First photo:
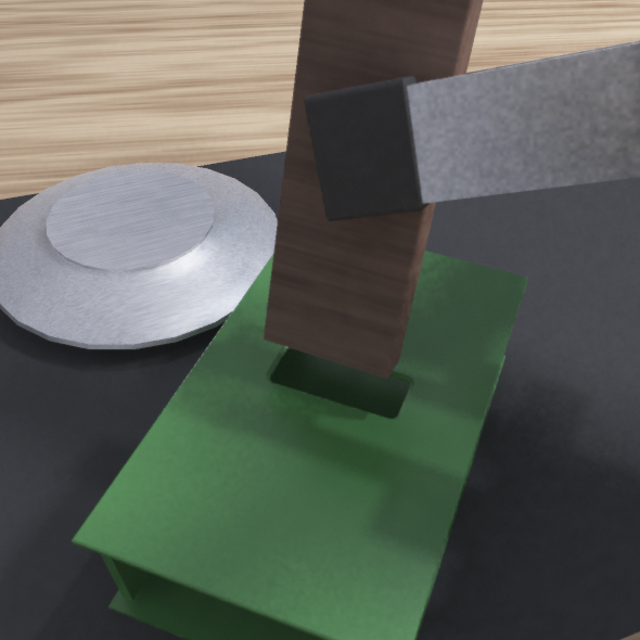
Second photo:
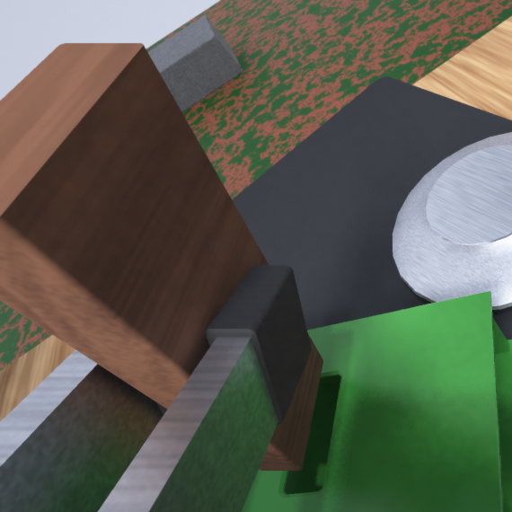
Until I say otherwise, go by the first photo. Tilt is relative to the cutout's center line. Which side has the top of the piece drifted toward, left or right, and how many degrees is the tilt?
Right, 7.9°

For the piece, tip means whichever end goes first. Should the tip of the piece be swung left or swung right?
It should be swung right.

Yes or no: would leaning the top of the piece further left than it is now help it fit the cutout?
yes

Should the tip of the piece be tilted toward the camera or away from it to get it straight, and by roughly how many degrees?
Away from the camera, 19.5°

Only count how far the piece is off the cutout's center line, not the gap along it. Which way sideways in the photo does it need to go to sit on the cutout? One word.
right

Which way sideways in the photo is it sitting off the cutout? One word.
left

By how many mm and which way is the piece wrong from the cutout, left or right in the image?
2.3 mm left

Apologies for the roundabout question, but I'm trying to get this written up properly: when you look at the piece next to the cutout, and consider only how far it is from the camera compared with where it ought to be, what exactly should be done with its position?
Move it closer to the camera

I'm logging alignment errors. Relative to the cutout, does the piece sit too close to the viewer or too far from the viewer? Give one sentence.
It sits too far from the viewer.

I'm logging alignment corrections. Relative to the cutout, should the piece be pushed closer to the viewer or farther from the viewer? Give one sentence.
It should be pushed closer to the viewer.
